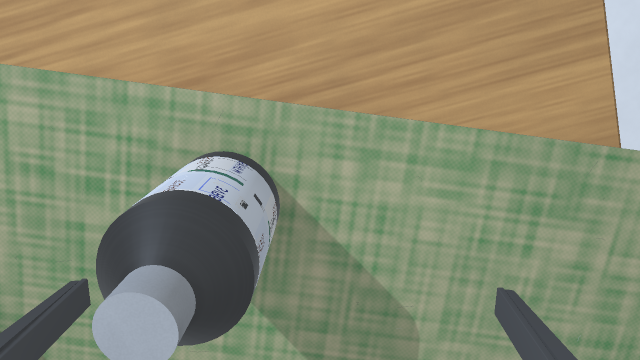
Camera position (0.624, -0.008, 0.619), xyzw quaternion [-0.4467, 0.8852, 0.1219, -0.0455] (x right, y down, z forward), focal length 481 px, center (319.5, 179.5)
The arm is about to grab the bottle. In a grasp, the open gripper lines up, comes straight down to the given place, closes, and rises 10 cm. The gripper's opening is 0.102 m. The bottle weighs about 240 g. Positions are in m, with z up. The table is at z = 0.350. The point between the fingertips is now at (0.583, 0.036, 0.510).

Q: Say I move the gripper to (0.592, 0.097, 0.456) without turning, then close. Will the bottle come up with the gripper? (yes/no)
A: yes
